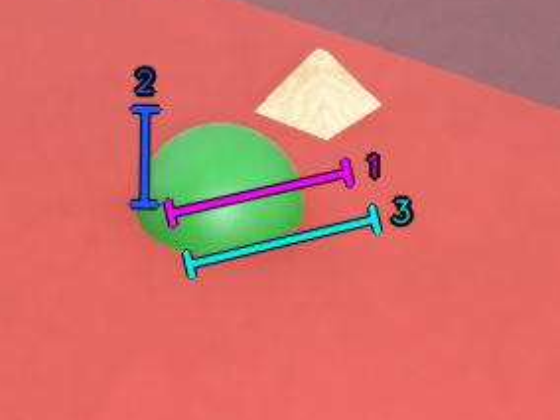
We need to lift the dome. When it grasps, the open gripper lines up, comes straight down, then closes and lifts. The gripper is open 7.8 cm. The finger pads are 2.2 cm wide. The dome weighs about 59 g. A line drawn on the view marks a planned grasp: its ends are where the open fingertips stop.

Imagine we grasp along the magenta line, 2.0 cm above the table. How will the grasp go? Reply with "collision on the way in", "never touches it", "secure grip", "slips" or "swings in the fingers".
slips
